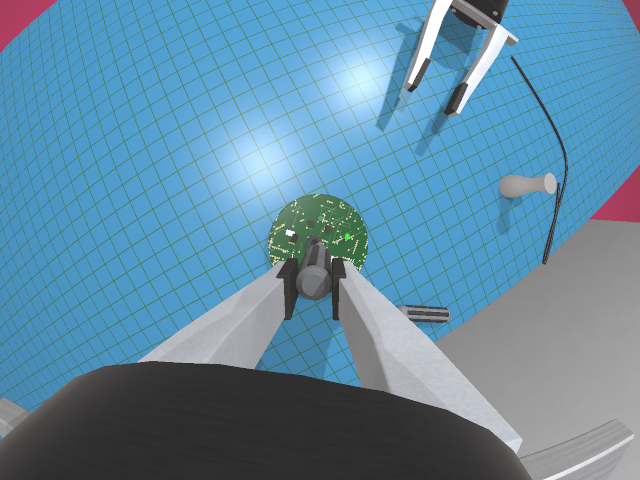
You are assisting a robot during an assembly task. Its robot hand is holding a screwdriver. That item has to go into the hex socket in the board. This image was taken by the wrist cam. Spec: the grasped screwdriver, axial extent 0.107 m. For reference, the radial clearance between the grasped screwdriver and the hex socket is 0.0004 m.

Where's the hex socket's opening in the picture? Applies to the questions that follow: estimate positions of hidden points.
(314,243)

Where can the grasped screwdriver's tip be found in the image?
(320,245)

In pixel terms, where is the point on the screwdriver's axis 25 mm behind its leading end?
(319,251)

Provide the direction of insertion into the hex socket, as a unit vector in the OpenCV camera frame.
[-0.16, -0.10, 0.98]

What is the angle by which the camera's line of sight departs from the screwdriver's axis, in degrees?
10

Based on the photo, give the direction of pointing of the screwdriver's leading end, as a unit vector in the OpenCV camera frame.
[0.00, -0.16, 0.99]

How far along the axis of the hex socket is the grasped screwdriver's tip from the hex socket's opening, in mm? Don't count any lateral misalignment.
Can't tell exactly when looking along the axis: probably 20 to 48 mm. A side view would help.

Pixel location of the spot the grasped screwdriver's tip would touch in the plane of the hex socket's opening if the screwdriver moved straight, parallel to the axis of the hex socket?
(315,241)

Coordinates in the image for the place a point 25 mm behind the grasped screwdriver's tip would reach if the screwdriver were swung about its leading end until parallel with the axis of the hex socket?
(324,248)

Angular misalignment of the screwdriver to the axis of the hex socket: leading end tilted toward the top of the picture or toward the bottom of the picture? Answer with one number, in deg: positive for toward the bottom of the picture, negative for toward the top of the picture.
-4

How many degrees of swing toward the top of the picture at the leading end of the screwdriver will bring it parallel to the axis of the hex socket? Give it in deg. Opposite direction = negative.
-4

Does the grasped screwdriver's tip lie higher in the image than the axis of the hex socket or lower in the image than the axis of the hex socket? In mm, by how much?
1.3 mm higher

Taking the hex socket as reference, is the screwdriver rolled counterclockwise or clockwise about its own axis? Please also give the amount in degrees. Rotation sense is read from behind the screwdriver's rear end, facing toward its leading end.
Can't tell exactly from this view: probably between 9° clockwise and 27° counterclockwise. I'd look again from closer, or from another side.

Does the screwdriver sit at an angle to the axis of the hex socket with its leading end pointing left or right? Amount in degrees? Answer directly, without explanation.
9° right

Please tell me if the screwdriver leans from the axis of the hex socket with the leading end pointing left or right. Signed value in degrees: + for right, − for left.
9
